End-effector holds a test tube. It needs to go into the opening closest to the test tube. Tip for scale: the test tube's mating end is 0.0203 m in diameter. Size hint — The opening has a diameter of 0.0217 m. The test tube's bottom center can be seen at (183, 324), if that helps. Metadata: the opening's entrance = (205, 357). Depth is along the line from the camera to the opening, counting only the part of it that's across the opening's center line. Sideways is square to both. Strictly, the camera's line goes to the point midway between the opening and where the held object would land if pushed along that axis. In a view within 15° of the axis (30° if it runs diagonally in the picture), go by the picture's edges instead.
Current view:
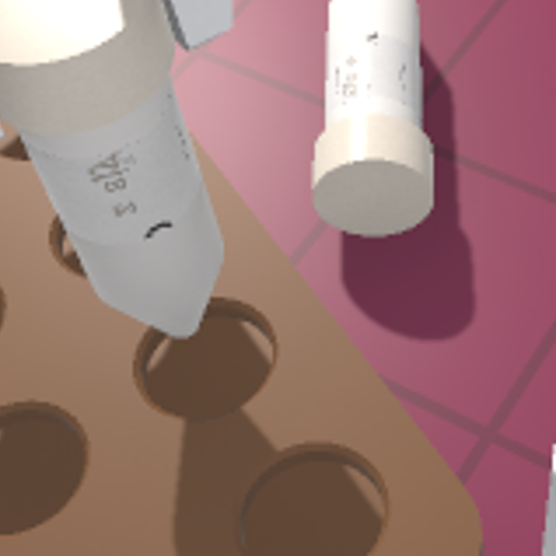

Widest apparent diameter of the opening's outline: 136 px
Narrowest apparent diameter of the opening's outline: 109 px
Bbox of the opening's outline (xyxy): [139, 302, 271, 415]
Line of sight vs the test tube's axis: 36°
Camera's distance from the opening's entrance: 21.9 cm
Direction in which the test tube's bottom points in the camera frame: [0.06, 0.60, 0.80]
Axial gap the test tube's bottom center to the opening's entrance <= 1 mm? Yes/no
No
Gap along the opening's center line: 6 mm
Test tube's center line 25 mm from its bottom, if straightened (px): (145, 229)
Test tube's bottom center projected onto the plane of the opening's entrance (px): (191, 346)
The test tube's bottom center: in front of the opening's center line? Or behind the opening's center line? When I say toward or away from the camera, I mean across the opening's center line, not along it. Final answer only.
Behind
